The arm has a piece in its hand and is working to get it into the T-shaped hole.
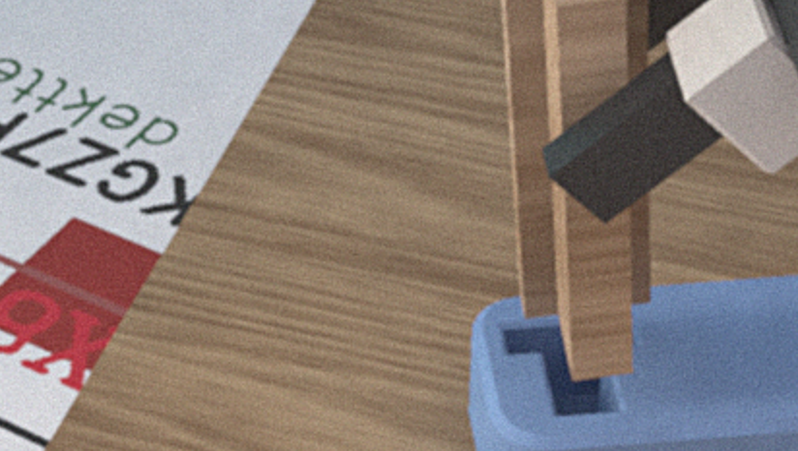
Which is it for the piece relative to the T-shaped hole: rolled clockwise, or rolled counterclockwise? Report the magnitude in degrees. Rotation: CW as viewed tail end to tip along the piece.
Clockwise, 1°

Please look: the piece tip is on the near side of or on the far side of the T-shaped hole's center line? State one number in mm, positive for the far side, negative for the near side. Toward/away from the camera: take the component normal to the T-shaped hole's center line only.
0

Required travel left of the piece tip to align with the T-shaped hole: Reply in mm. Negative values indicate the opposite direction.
+2

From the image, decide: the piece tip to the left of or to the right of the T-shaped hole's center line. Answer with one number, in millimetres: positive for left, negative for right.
-2

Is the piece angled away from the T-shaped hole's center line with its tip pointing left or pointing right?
Right

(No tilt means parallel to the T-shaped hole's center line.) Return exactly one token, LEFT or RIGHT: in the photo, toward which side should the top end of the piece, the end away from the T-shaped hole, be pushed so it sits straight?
RIGHT

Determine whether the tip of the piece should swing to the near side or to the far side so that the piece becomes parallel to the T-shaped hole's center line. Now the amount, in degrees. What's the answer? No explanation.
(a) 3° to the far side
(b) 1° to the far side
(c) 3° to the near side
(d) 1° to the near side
c

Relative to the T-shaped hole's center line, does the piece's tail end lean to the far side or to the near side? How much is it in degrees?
Near side, 3°
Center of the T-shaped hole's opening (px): (577, 365)
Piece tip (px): (592, 331)
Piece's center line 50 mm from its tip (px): (585, 132)
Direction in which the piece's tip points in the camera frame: [0.13, 0.70, 0.71]
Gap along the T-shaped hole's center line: 9 mm
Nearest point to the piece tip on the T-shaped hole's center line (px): (580, 330)
